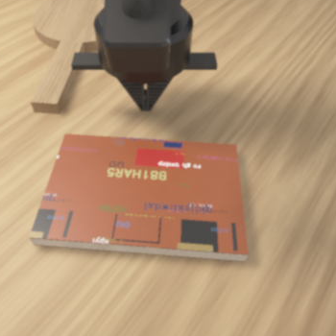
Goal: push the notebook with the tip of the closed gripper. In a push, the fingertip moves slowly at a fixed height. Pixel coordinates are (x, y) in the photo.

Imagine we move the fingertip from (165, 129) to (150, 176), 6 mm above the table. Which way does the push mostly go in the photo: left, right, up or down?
down

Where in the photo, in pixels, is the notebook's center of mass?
(144, 190)

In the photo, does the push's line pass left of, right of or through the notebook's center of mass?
Through it

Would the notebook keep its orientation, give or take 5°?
Yes.
